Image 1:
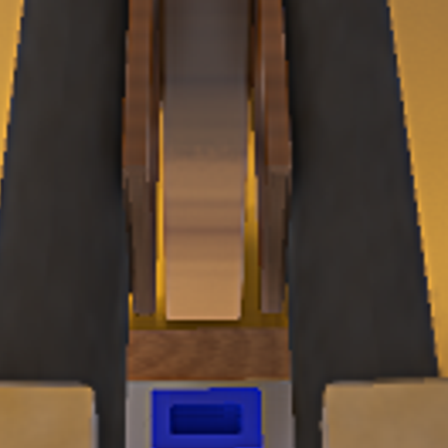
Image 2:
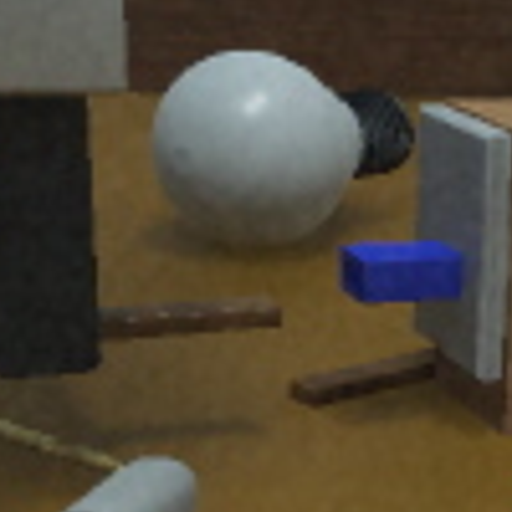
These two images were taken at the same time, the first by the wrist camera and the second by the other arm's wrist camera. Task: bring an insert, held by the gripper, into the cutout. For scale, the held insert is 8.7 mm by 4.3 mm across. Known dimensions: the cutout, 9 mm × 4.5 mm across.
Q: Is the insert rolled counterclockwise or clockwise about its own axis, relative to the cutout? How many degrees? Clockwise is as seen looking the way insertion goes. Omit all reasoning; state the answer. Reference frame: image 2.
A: 0°
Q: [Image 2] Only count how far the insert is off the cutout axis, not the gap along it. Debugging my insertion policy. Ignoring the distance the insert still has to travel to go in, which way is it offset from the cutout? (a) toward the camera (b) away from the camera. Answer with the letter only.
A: b
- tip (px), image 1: (203, 305)
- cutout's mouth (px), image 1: (206, 419)
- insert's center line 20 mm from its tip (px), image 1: (204, 195)
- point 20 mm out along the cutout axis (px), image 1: (205, 330)
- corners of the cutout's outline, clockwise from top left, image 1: (169, 403), (242, 403), (243, 434), (169, 435)
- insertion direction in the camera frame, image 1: [-0.01, 0.74, 0.67]
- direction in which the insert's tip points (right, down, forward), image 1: [-0.02, 0.76, 0.65]
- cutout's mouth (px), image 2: (350, 274)
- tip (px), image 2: (274, 310)
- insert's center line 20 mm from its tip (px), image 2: (170, 319)
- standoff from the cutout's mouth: 15.7 mm
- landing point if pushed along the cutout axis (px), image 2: (350, 306)
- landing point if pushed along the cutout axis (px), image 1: (204, 375)
